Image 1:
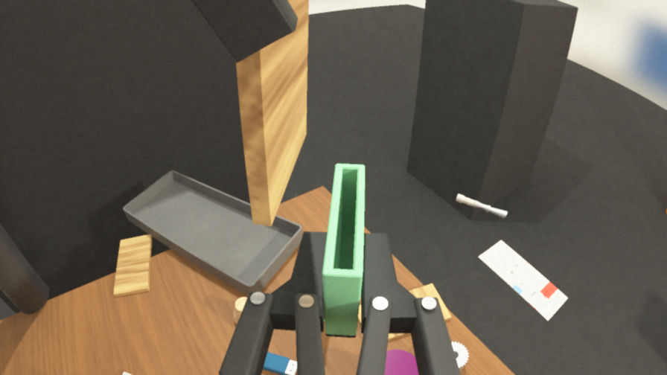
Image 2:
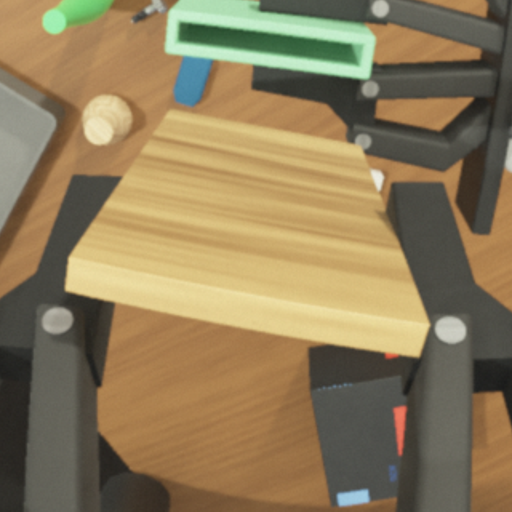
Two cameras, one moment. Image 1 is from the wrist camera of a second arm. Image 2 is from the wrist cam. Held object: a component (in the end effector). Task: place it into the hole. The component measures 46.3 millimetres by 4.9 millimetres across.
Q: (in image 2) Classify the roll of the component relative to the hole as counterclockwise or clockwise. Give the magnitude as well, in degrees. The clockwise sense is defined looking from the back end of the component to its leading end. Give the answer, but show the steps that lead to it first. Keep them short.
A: Across its leading end, its midline runs from [168, 118] to [358, 155]
Matched to the hole, that would run from [168, 124] to [359, 149]
So it's rolled about 3° clockwise
=> clockwise, 3°

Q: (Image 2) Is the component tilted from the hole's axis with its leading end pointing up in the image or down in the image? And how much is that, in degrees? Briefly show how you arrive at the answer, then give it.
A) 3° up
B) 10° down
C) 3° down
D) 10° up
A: Leading end at [263, 137]
50 mm back along its center line: [257, 205]
If it were straight, that would be at [260, 221]
The difference has a component of 15.7 px up in the image
At about 5.22 px/mm, that's 15.7 / 5.22 = 3.0 mm
Its back end leans asin(3.0 / 50) = 3° that way, so its leading end points down in the image
=> C

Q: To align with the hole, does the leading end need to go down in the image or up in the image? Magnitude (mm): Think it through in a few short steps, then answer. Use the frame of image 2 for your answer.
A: Leading end at [263, 137], hole at [270, 44]
Gap along the axis ≈ 15.8 mm
Pushed straight in, it lands at [264, 118]
Its miss has a component of 74.5 px down in the image
Scale that way ≈ 3.82 px/mm
Offset = 74.5 / 3.82 = 19.5 mm
=> up, 19.5 mm

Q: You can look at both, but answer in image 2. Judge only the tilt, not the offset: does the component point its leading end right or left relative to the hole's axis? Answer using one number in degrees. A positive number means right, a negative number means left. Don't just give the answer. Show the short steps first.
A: Leading end at [263, 137]
50 mm back along its center line: [257, 205]
If it were straight, that would be at [260, 221]
The difference has a component of 3.9 px left
At about 5.69 px/mm, that's 3.9 / 5.69 = 0.7 mm
Its back end leans asin(0.7 / 50) = 1° that way, so its leading end points right
=> 1

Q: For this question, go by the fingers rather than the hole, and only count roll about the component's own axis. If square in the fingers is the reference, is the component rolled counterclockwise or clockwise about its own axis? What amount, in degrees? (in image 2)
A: clockwise, 10°

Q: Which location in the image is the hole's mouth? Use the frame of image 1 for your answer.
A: [347, 210]

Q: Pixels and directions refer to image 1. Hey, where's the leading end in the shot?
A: [283, 172]

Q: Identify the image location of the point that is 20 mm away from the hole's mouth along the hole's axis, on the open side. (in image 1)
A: [348, 161]

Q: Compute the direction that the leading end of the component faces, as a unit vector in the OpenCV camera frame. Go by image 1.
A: [-0.05, 0.78, 0.63]

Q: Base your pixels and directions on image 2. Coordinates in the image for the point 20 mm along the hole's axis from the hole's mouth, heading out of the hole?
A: [270, 60]

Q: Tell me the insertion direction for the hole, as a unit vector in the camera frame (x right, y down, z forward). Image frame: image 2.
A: [0.07, -0.26, 0.96]

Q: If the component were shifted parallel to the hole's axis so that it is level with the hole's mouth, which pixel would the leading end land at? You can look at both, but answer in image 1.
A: [288, 210]

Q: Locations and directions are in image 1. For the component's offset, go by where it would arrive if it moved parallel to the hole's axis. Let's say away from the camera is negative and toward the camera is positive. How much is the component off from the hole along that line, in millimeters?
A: -1.8 mm

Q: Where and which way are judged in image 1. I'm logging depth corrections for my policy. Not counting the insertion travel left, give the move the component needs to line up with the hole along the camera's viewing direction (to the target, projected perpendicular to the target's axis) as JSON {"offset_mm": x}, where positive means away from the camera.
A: {"offset_mm": -1.8}

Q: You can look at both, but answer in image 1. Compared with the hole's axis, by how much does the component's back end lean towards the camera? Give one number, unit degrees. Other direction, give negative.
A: -1

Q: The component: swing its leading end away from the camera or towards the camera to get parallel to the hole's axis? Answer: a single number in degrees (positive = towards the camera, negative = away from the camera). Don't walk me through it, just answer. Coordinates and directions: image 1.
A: -1
